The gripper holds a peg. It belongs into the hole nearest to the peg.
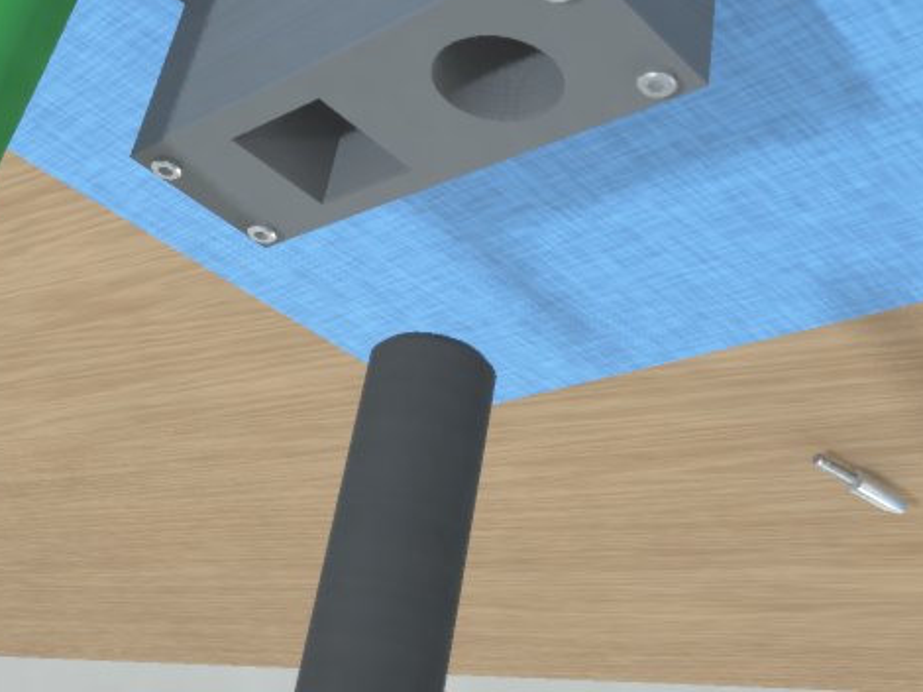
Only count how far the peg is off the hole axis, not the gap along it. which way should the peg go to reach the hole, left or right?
right
